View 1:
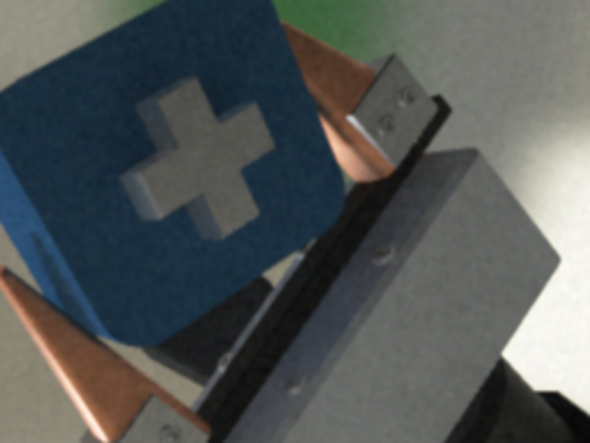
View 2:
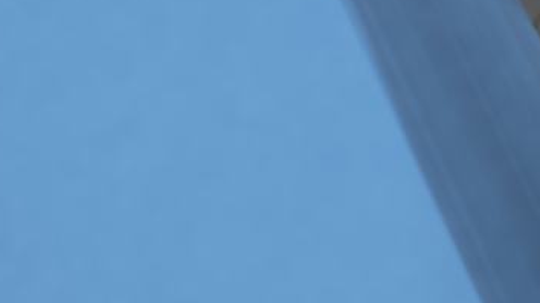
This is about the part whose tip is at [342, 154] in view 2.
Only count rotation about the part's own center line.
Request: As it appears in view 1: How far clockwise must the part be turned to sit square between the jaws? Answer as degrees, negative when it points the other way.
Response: -21
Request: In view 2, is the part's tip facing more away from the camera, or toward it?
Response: away
